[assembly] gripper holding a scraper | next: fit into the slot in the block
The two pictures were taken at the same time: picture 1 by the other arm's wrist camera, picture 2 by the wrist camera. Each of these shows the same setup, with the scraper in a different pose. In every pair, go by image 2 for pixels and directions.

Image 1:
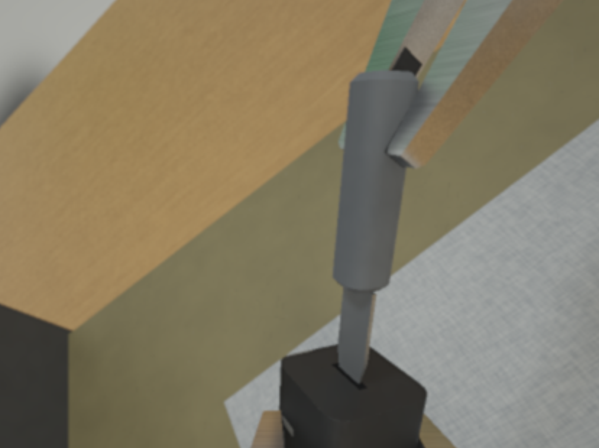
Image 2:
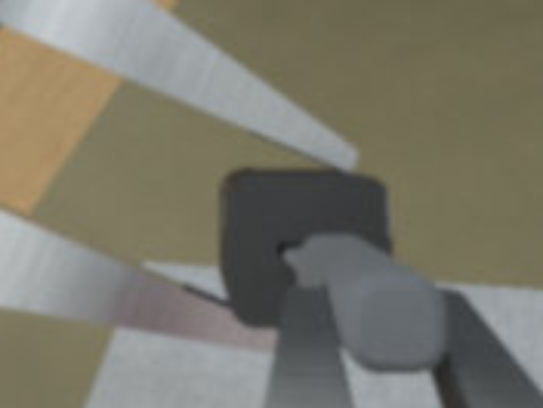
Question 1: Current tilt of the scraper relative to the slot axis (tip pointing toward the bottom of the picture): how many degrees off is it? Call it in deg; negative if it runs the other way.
-0.1
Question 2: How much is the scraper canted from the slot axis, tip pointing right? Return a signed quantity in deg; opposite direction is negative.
0.1
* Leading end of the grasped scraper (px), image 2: [311, 250]

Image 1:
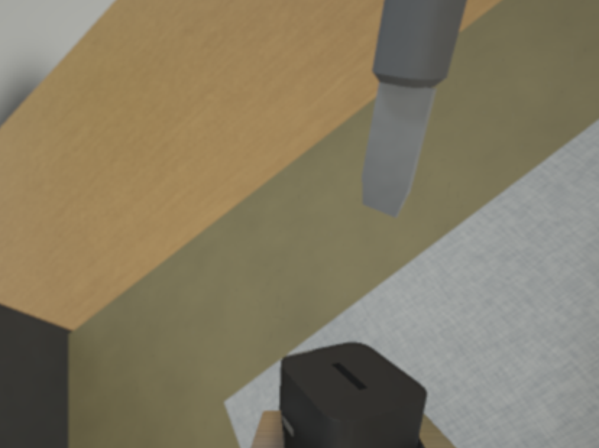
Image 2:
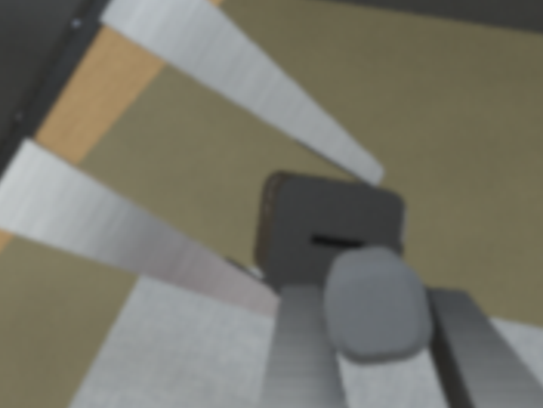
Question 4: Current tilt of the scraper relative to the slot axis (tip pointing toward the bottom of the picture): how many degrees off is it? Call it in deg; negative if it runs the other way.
4.6
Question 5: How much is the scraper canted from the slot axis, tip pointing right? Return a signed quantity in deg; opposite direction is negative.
10.8
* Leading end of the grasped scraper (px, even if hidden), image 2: [366, 274]

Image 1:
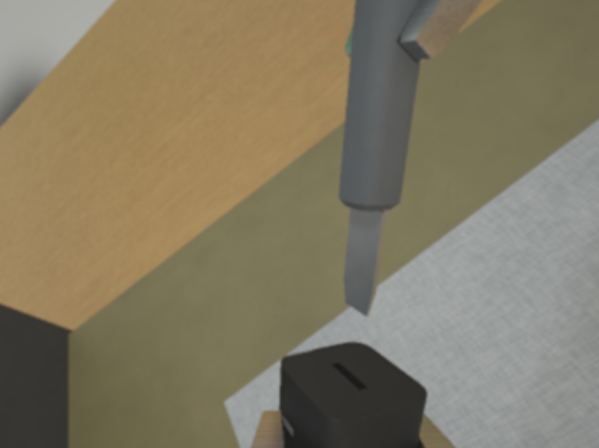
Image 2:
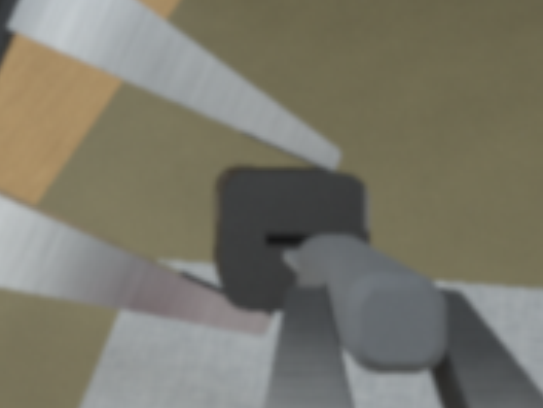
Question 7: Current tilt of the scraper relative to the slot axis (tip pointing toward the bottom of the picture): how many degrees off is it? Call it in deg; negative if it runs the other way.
0.0
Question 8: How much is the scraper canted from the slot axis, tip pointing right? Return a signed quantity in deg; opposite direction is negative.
0.0
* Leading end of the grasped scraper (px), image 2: [309, 251]
